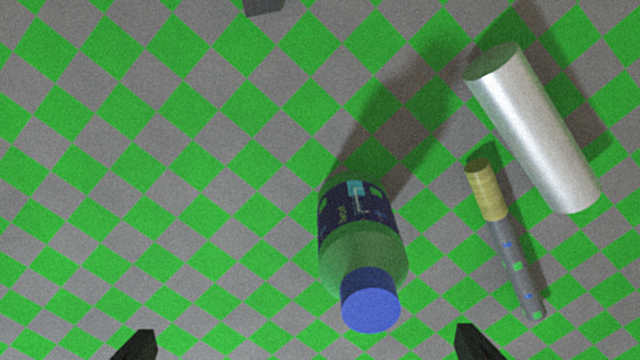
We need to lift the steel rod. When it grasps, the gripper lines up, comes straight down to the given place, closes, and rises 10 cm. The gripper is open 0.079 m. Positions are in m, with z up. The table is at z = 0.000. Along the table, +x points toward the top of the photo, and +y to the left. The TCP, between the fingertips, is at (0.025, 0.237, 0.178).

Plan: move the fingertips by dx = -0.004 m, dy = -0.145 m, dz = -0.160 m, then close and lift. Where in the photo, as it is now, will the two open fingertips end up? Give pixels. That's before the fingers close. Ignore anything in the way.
(485, 136) and (617, 134)

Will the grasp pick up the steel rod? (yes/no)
no
